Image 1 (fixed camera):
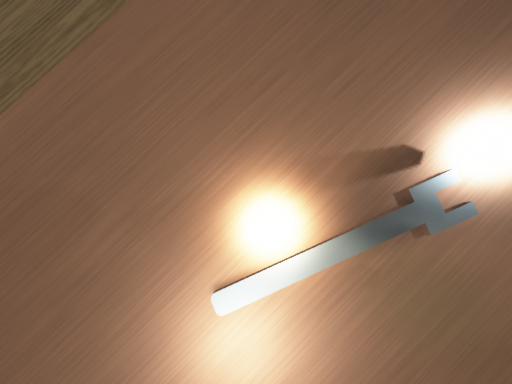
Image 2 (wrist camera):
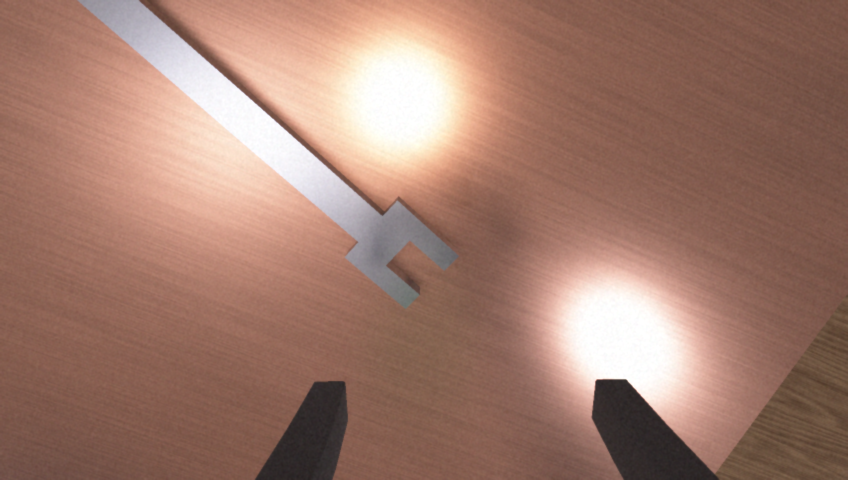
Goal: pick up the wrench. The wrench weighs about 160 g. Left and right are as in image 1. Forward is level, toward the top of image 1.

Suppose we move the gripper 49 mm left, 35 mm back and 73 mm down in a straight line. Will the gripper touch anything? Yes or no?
Yes
